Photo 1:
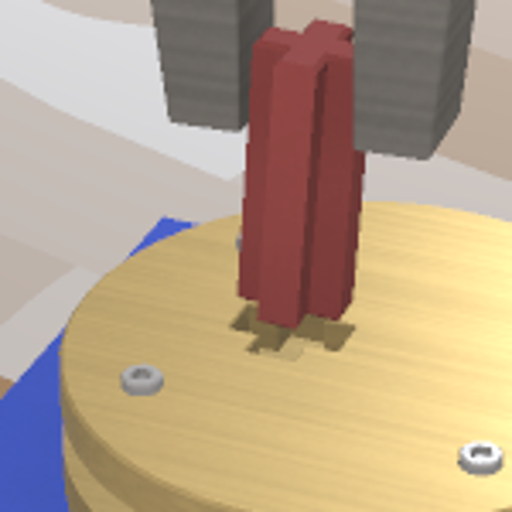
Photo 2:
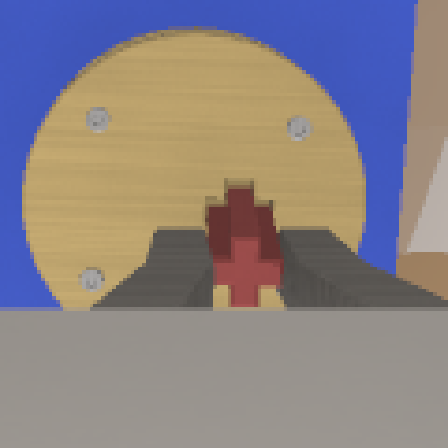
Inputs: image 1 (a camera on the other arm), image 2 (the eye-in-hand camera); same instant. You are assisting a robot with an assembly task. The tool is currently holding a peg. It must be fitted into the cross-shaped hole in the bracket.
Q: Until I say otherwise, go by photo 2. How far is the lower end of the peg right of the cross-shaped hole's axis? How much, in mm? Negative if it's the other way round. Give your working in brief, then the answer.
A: Tip at x=238, y=216, cross-shaped hole at x=238, y=212
Gap along the axis ≈ 3.0 mm
Pushed straight in, it lands at x=237, y=212
Its miss has a component of 1.5 px left
Scale that way ≈ 5.6 px/mm
Offset = 1.5 / 5.6 = 0.3 mm
Final answer: -0.3
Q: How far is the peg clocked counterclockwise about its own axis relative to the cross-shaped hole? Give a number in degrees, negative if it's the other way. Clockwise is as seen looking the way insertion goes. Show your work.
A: Across its tip, its midline runs from x=210, y=216 to x=267, y=217
Matched to the cross-shaped hole, that would run from x=210, y=214 to x=267, y=218
So it's rolled about 2° counterclockwise
Final answer: +2
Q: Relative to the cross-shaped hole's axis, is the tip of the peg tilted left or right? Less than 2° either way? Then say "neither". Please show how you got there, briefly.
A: Tip at x=238, y=216
20 mm back along its center line: x=242, y=252
If it were straight, that would be at x=249, y=250
The difference has a component of 7.4 px left
At about 6.4 px/mm, that's 7.4 / 6.4 = 1.2 mm
Its back end leans asin(1.2 / 20) = 3° that way, so its tip points right
Final answer: right
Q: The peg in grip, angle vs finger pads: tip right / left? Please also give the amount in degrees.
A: 4° right
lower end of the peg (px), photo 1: x=294, y=302
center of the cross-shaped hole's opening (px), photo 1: x=291, y=326
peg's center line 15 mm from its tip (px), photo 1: x=304, y=174
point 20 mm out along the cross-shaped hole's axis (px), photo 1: x=293, y=155
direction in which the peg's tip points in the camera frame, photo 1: [-0.01, 0.84, 0.55]
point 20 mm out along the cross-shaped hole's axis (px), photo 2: x=249, y=244
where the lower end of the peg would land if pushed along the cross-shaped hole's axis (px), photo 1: x=294, y=327
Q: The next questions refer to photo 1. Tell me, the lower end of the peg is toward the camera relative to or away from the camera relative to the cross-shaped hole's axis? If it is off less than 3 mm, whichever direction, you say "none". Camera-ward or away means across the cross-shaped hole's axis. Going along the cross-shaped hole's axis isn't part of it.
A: none
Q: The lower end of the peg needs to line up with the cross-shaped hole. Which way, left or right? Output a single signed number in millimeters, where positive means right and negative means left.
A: -0.3
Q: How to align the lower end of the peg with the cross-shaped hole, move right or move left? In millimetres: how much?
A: 0.3 mm left
